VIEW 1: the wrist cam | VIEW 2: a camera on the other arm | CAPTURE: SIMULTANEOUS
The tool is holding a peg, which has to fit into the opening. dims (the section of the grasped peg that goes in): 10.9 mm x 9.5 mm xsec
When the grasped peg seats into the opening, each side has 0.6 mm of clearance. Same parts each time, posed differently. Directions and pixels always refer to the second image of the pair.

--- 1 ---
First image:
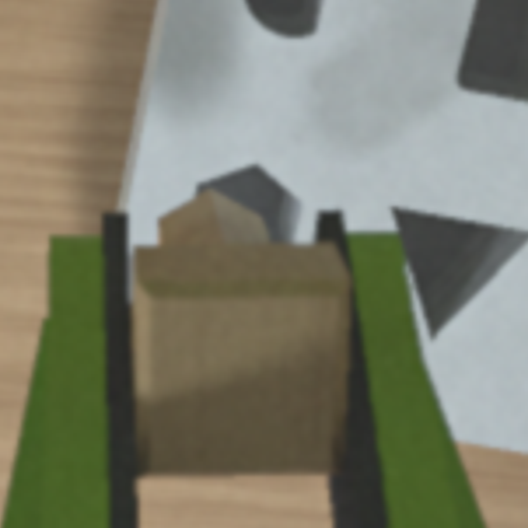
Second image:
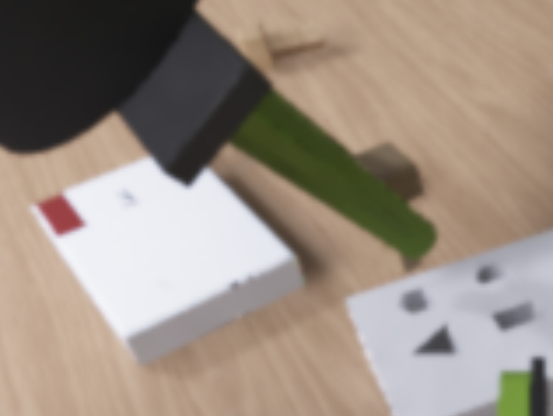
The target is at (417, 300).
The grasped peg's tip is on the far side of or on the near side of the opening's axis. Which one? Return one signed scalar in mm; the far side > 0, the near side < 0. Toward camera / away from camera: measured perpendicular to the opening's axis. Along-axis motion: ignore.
4.2
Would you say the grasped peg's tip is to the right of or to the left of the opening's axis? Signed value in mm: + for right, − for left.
-0.2
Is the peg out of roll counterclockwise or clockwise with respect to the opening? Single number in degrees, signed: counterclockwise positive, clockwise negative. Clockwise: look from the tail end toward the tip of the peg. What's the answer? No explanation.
11
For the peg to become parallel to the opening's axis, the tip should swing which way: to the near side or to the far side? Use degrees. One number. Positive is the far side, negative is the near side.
-1
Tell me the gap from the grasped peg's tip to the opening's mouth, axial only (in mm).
11.3

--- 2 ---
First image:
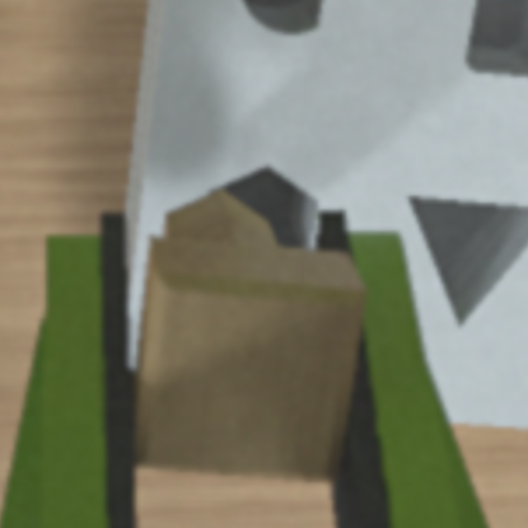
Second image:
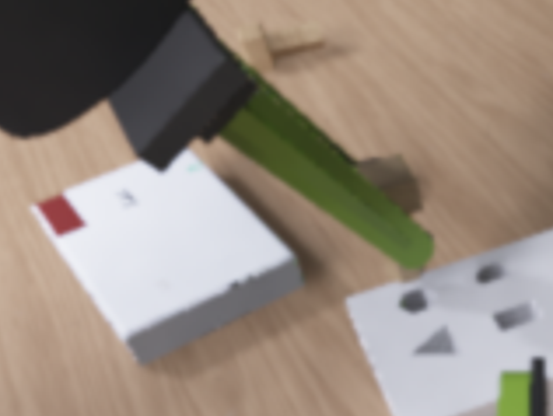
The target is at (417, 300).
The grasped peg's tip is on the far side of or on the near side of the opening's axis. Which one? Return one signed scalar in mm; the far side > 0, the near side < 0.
5.0
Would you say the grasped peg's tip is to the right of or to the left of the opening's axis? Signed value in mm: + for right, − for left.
-0.8
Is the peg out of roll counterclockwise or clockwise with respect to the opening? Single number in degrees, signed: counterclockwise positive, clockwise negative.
0
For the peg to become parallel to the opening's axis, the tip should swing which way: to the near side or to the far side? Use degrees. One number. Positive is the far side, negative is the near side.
2
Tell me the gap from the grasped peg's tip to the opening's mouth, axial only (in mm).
6.6

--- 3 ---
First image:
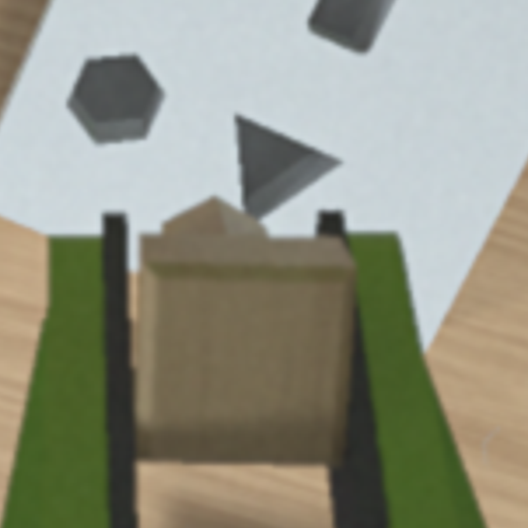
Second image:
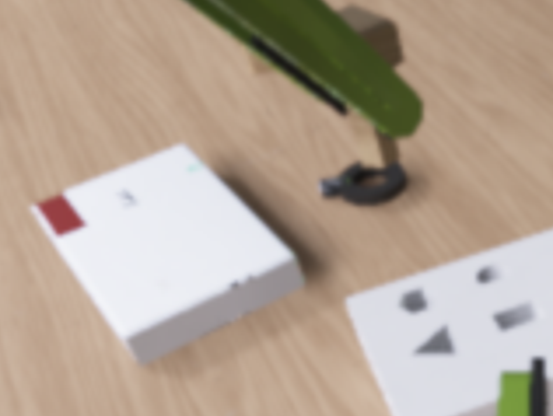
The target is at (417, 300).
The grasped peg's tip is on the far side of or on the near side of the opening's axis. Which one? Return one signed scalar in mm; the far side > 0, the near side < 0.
-8.3
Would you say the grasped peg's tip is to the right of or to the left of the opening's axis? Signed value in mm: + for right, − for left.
1.1
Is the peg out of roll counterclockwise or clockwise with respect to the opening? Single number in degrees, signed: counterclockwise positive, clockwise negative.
22
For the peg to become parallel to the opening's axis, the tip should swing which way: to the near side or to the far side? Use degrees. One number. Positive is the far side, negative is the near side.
1
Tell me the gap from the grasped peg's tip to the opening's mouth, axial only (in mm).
52.9

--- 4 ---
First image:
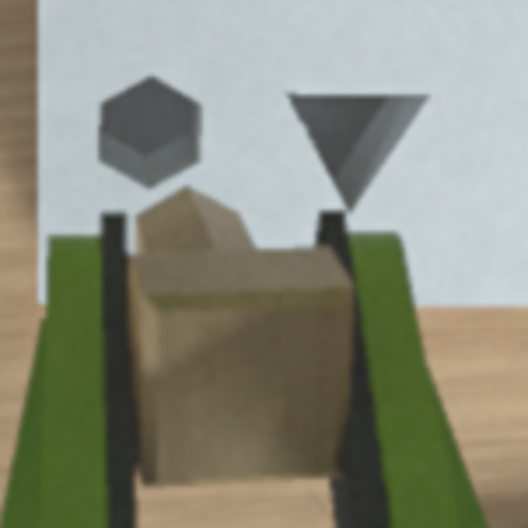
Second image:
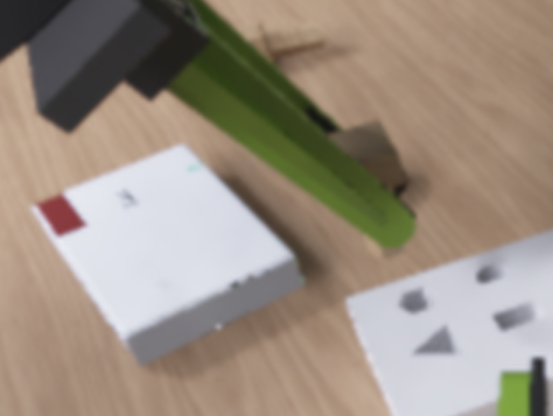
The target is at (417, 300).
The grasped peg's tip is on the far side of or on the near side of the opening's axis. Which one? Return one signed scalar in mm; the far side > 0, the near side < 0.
-2.9
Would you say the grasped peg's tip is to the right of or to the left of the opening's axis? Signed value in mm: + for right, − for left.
-3.5
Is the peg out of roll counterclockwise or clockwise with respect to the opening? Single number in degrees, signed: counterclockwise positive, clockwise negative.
1
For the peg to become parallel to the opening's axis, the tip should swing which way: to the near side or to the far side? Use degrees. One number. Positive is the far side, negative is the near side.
-4
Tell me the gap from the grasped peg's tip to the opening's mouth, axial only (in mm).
22.9

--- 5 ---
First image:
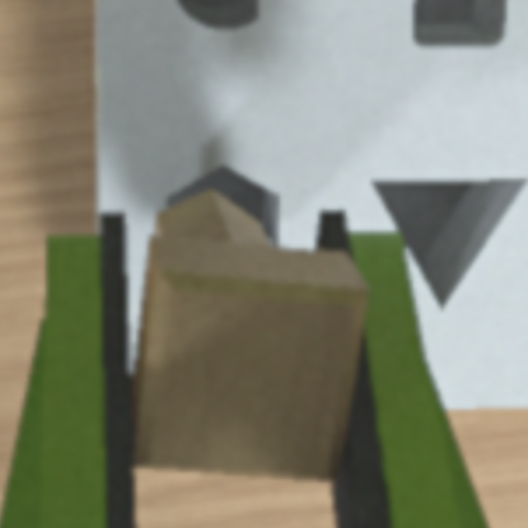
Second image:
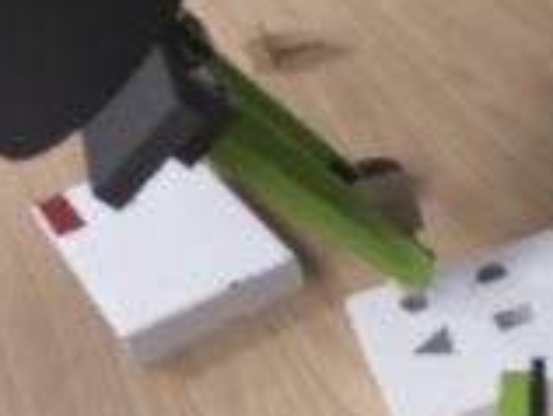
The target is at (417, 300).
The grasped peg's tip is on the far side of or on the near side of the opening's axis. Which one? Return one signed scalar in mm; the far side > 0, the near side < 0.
2.1
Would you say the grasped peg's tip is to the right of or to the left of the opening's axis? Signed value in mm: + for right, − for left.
-0.7
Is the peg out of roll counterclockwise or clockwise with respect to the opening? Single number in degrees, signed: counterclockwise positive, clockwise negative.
-7
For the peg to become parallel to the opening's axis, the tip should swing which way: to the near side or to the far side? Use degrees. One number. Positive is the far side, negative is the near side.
-1
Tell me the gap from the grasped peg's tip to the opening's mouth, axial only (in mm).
4.3

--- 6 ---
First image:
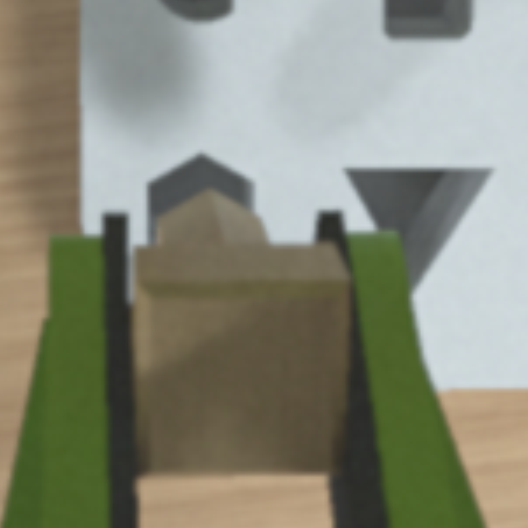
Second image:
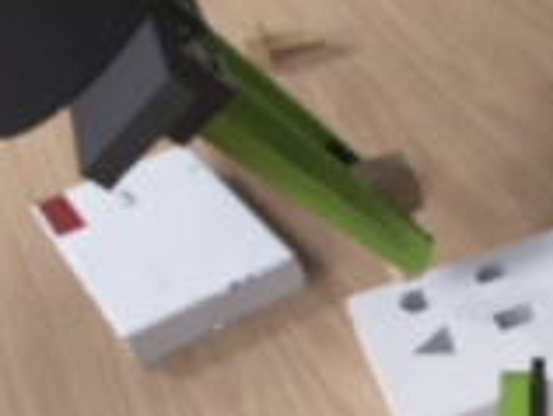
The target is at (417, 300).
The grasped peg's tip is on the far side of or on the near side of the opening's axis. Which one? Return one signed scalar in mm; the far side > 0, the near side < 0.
0.0
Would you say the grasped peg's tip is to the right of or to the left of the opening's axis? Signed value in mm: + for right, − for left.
0.0
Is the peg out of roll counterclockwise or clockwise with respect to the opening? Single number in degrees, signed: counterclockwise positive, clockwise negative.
0
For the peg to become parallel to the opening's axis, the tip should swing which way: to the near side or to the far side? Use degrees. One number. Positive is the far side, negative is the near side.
0
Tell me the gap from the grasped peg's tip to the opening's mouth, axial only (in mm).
10.7
